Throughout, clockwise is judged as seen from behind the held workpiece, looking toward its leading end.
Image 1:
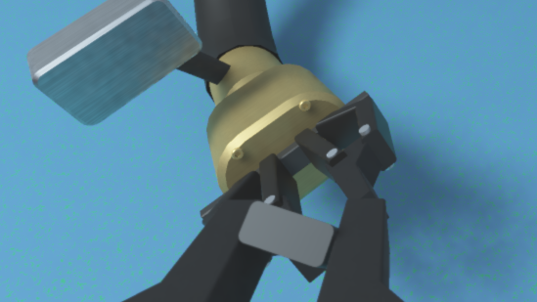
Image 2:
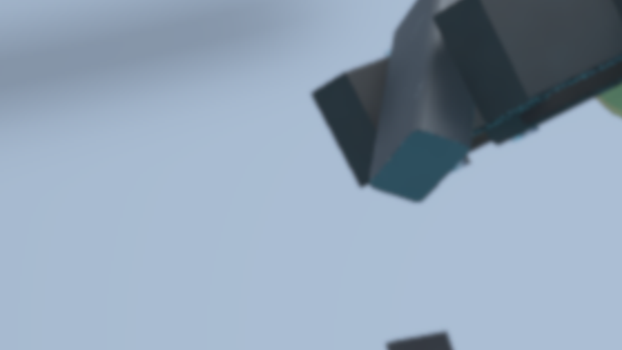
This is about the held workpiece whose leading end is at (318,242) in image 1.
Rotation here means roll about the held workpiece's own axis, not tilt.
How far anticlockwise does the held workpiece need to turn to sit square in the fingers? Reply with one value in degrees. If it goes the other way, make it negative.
17
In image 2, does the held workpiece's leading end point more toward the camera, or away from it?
toward
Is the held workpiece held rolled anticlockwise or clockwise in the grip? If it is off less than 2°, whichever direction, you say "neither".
clockwise
